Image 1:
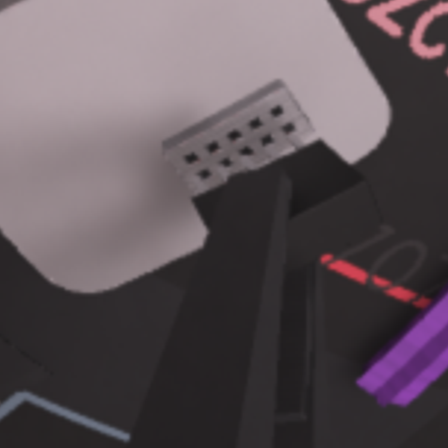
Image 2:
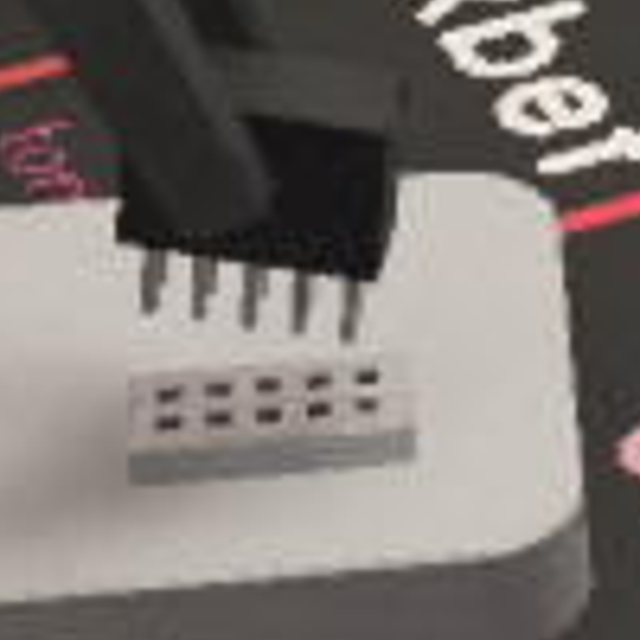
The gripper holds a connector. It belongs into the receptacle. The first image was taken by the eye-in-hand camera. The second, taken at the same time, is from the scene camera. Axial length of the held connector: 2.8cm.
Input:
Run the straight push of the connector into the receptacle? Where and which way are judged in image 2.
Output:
No. Tilt the connector's tail end 8.8° left, pivoting on its leading end. Twist it 11.1° counterclockwise, as seen from its tail end. Shift the connector 0.9 mm closer to the camera. Then push it straight in.
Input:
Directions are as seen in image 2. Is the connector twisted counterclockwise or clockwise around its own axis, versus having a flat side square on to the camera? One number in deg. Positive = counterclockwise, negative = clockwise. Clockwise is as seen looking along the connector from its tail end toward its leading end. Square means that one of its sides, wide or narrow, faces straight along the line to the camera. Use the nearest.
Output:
-9.3
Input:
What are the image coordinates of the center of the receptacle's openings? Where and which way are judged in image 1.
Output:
(240, 144)
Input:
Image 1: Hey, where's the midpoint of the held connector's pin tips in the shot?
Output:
(248, 168)
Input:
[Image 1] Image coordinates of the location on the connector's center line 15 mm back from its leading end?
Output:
(278, 204)
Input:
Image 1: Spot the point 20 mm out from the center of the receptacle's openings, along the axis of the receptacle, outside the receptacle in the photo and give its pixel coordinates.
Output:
(263, 196)
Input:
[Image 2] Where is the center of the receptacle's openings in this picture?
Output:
(268, 399)
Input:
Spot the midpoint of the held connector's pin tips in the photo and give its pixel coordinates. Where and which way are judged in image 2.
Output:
(253, 310)
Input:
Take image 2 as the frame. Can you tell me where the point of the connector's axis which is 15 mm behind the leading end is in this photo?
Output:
(259, 188)
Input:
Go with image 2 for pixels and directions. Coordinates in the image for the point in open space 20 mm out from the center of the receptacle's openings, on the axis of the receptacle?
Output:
(245, 239)
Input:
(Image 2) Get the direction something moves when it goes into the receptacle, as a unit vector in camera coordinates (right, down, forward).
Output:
[0.00, 0.78, 0.63]
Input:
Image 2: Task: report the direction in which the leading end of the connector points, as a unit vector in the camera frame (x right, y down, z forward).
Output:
[-0.15, 0.78, 0.61]
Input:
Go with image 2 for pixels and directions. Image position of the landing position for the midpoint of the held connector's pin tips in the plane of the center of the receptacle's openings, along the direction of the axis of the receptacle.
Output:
(265, 394)
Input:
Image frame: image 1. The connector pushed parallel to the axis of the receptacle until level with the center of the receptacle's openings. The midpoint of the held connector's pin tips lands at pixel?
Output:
(237, 142)
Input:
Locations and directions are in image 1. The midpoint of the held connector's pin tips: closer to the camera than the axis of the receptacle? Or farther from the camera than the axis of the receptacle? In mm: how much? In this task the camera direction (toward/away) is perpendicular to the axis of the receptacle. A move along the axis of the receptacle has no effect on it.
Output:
0.8 mm closer
